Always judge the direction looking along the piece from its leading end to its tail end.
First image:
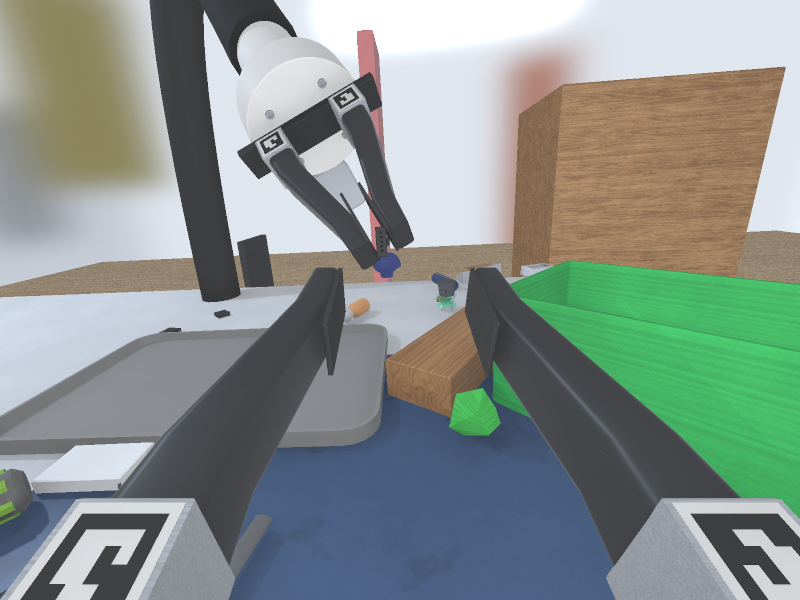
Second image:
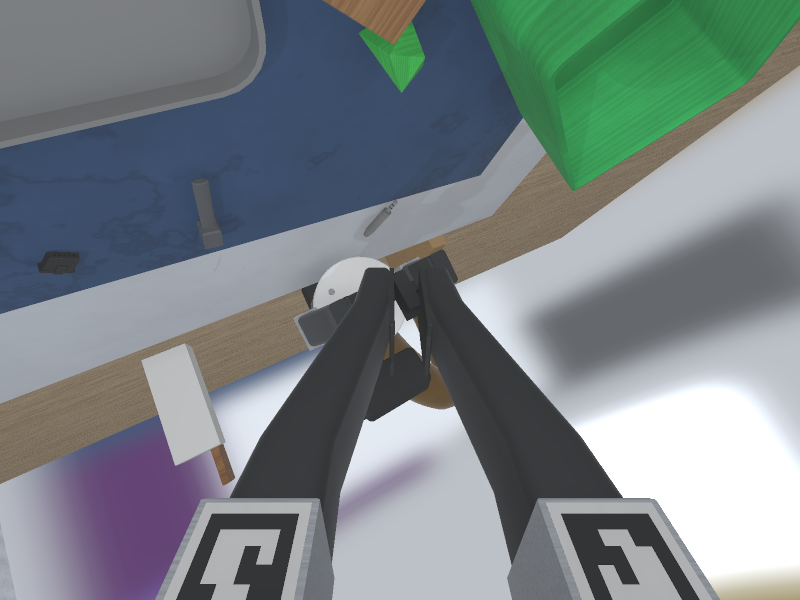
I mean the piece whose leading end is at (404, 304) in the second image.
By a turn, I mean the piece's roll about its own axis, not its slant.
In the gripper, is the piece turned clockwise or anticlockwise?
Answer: clockwise
